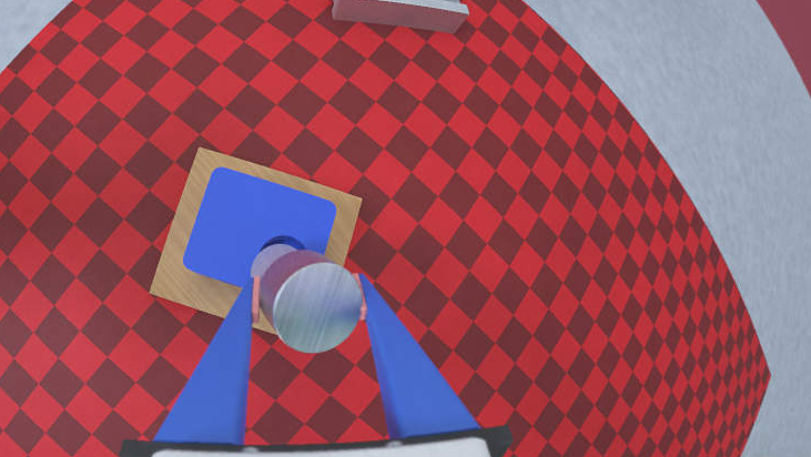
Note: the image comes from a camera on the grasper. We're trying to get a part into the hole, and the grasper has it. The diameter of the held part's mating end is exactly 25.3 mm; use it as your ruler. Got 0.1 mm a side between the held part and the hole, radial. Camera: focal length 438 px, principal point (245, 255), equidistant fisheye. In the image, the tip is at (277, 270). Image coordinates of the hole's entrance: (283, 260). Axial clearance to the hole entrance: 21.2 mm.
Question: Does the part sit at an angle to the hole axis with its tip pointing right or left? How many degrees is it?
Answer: Left, 12 degrees

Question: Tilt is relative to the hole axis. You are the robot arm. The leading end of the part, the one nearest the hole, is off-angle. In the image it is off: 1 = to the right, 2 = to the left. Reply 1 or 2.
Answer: 2

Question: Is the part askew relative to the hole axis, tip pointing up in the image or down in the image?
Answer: Up

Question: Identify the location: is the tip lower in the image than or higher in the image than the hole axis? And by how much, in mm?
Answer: Lower, 6.1 mm

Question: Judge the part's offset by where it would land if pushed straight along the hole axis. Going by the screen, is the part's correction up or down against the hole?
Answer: The correction is up on the screen.
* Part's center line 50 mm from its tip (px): (318, 308)
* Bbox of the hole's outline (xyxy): [258, 235, 308, 286]
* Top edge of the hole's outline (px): (283, 235)
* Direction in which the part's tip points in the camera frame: [-0.21, -0.23, 0.95]
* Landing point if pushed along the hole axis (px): (274, 273)
